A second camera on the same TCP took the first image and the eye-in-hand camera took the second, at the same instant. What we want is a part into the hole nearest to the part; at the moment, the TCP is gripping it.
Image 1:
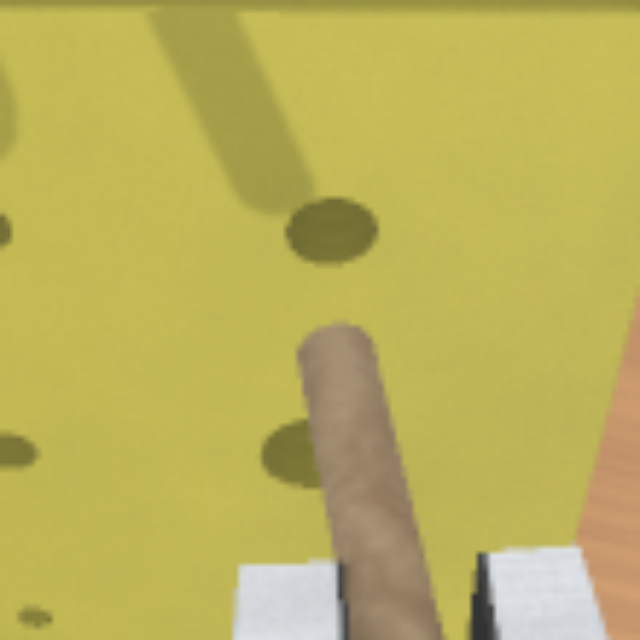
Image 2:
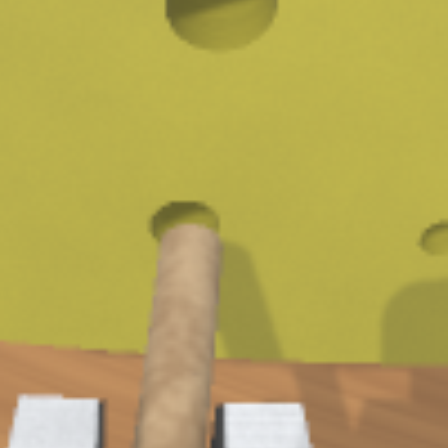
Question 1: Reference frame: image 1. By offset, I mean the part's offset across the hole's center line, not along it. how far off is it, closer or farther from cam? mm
farther, 6 mm

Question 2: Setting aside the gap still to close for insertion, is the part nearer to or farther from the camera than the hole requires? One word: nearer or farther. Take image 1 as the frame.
farther

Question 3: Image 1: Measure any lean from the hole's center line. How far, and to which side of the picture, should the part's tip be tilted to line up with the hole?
5° to the right

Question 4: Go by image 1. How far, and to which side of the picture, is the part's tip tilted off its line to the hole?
5° to the left
